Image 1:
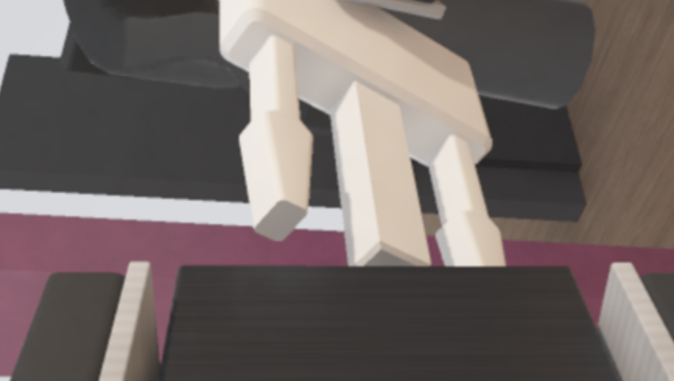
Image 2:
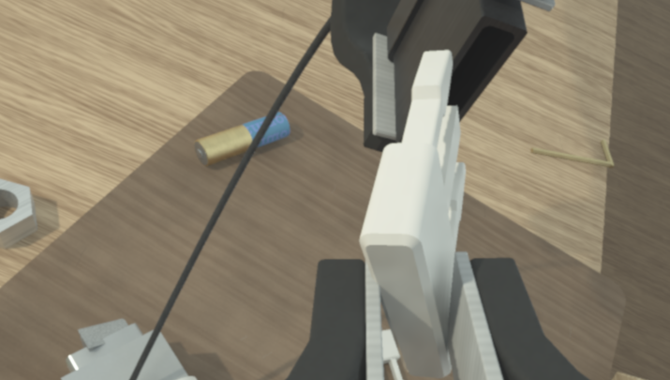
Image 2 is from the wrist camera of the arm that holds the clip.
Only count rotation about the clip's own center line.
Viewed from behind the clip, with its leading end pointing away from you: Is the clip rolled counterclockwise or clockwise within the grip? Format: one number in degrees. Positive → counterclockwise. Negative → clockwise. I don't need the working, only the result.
13
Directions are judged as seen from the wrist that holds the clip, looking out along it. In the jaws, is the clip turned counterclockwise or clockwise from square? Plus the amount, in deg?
13 deg counterclockwise
